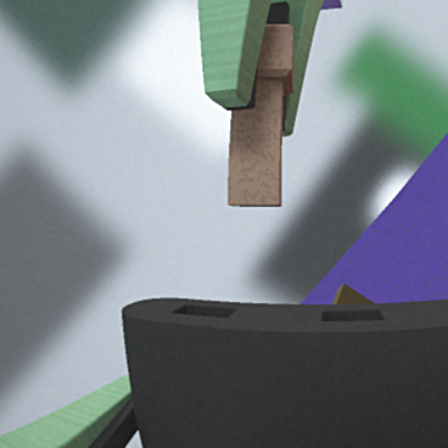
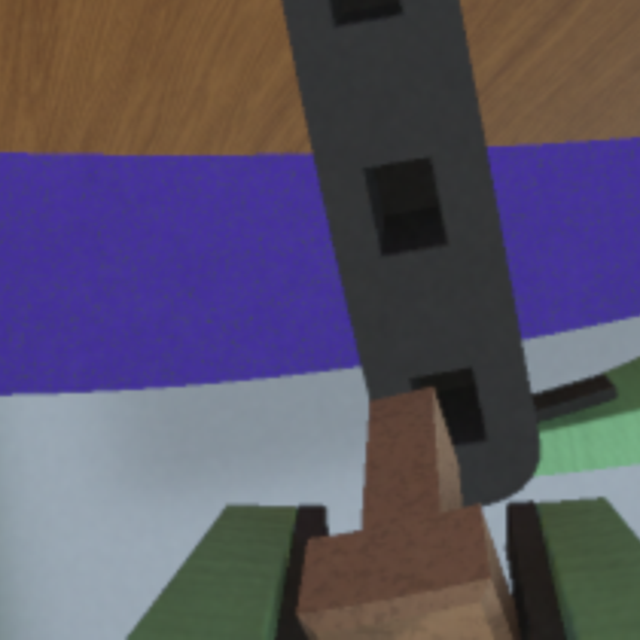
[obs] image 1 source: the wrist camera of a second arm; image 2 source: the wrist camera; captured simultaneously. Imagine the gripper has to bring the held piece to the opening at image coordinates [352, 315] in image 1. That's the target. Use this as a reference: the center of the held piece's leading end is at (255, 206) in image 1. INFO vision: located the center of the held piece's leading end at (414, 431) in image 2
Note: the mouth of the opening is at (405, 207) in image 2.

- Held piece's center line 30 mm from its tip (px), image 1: (261, 49)
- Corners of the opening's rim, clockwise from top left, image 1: (323, 310), (380, 309), (385, 319), (321, 321)
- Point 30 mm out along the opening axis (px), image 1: (350, 140)
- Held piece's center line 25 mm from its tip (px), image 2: (418, 600)
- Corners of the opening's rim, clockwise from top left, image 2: (362, 168), (430, 156), (447, 244), (381, 256)
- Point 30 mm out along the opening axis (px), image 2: (405, 320)
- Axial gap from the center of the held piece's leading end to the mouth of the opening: 18.8 mm
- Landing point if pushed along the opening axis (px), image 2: (412, 348)
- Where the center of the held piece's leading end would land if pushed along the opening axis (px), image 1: (257, 310)

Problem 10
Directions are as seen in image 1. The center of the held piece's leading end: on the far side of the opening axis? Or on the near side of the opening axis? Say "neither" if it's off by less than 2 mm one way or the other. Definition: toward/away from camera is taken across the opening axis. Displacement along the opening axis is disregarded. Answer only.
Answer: Far side

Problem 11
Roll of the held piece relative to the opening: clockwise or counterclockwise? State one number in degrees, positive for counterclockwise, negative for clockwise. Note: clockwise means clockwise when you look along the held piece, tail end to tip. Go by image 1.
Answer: 4.8

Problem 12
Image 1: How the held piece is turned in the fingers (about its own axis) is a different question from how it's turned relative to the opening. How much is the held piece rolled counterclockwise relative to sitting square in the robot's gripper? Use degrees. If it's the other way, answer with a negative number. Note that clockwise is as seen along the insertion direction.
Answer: 14.7

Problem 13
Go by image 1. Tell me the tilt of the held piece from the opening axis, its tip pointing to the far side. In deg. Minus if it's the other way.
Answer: 0.0

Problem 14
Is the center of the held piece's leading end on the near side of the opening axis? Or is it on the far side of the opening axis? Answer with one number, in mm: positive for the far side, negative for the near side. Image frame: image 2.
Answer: 17.1
